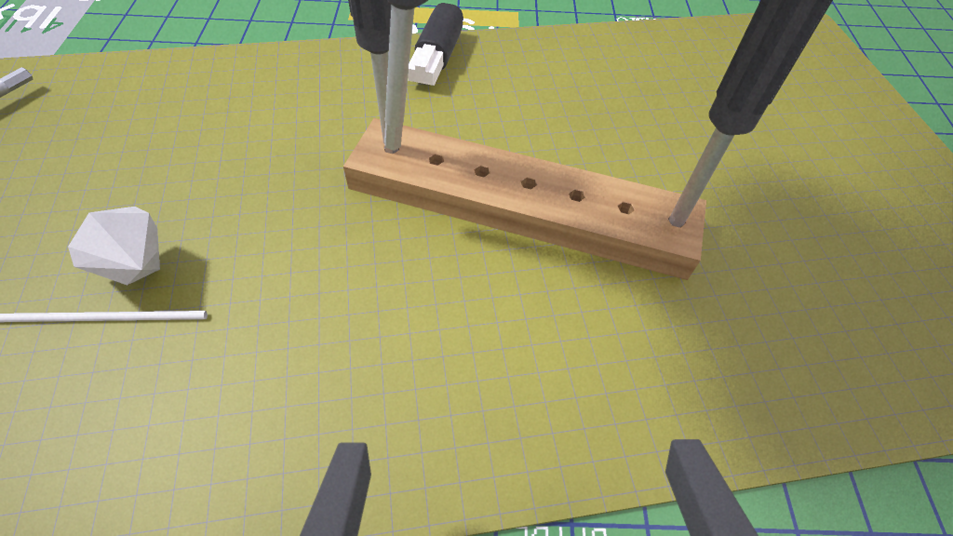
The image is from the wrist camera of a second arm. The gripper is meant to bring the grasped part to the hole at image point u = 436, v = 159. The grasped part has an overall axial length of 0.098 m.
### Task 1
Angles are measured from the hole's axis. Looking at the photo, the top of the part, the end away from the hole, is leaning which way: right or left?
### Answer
right

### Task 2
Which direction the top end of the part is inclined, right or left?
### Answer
It is inclined to the right.

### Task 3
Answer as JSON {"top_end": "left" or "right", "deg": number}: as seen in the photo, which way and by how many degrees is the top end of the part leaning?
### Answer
{"top_end": "right", "deg": 8}

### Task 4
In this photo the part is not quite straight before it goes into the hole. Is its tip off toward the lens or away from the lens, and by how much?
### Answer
Away from the lens, 3°

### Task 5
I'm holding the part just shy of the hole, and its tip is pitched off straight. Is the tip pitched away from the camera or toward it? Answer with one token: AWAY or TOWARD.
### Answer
AWAY

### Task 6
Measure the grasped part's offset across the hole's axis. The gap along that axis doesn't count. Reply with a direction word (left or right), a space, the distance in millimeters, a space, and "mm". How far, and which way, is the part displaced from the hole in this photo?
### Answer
left 14 mm

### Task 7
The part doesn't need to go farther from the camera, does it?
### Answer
Yes, it does.

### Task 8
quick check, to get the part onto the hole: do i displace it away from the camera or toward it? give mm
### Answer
away from the camera, 16 mm
